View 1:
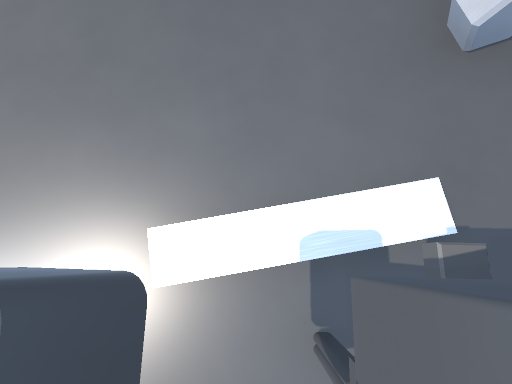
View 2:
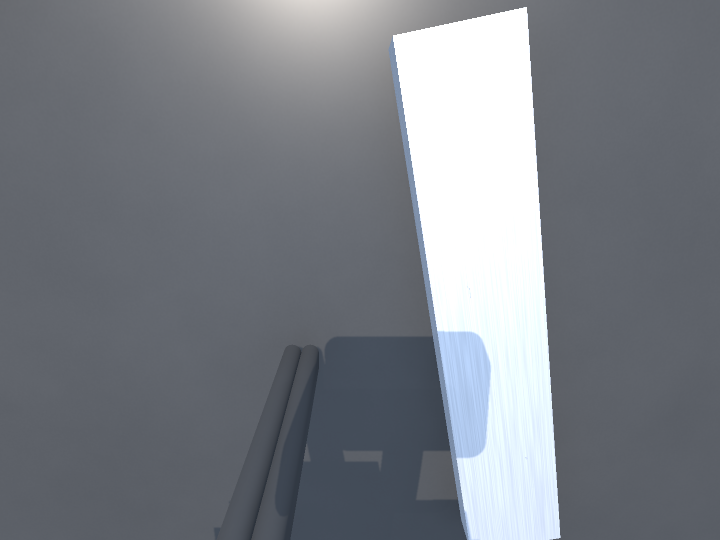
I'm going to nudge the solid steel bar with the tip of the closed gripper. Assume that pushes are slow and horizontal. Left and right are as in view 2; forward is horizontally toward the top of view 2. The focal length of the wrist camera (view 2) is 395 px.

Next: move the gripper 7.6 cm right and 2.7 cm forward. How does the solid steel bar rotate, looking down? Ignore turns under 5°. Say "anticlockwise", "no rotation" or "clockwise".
clockwise
